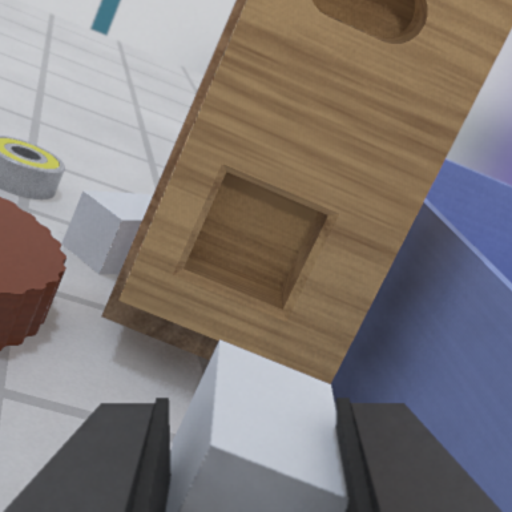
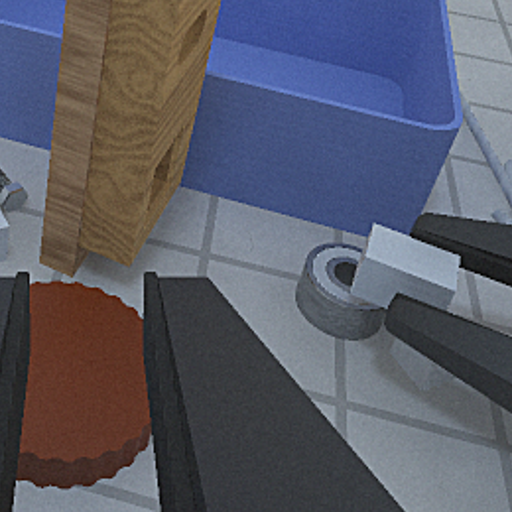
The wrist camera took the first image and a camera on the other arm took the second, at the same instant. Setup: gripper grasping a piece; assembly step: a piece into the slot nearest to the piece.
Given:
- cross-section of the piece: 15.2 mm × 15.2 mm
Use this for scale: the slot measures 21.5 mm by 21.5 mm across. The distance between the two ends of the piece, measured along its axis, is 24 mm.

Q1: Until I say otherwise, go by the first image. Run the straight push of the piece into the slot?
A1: Yes. It's lined up and straight, so slide it straight in.
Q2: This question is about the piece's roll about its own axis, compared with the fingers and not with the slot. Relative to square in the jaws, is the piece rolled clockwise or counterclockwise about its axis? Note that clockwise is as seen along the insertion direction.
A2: clockwise
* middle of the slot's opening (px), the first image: [255, 244]
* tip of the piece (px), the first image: [251, 412]
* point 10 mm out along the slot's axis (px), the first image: [255, 262]
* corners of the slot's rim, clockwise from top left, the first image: [226, 173], [329, 217], [282, 312], [182, 271]
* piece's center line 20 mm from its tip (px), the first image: [250, 507]
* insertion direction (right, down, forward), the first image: [0.00, -0.26, 0.97]
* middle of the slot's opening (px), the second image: [163, 177]
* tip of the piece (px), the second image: [361, 258]
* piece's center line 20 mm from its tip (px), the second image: [433, 285]
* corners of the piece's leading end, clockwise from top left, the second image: [373, 223], [365, 256], [349, 293], [358, 259]
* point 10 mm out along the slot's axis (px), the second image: [194, 188]
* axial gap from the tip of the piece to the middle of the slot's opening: 62 mm
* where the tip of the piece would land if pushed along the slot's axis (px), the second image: [163, 181]
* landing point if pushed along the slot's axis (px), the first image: [251, 253]
